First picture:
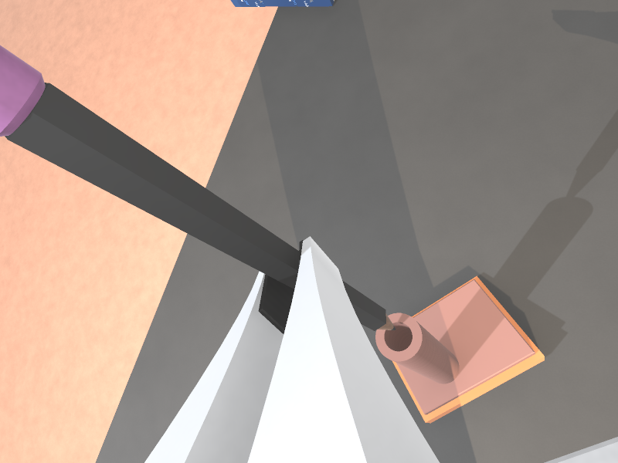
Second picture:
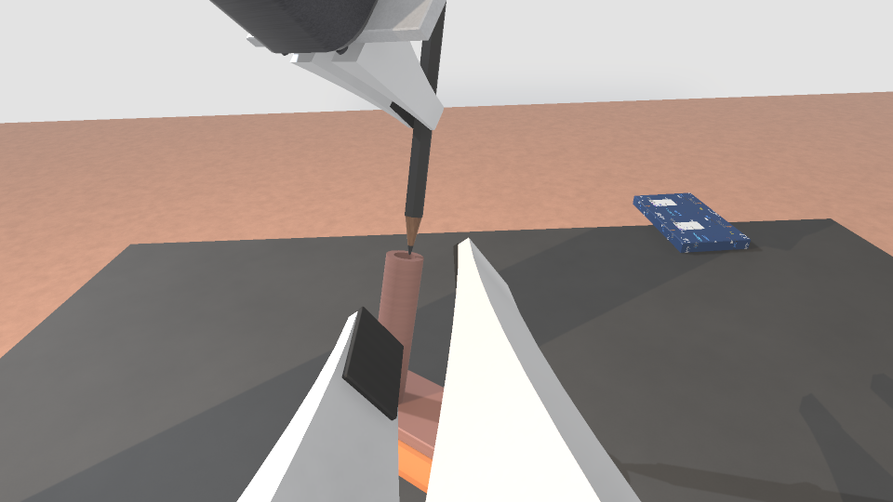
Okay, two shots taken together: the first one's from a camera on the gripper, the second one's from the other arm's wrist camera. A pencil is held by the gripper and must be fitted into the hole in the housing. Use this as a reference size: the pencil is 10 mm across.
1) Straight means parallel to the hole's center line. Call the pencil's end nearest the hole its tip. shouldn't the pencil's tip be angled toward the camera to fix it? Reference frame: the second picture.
no
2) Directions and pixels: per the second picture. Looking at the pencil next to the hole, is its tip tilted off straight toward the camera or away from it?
Its tip is tilted off toward the camera.
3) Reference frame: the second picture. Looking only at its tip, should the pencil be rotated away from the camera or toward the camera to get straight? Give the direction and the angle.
Away from the camera, 2°
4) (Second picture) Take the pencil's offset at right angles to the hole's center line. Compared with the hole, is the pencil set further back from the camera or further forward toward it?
Further back
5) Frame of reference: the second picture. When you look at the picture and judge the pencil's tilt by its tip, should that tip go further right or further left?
The tip should go further left.
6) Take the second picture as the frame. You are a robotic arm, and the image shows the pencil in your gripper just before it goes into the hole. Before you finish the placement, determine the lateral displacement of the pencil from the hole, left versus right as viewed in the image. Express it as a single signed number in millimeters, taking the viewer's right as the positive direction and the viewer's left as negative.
+2 mm
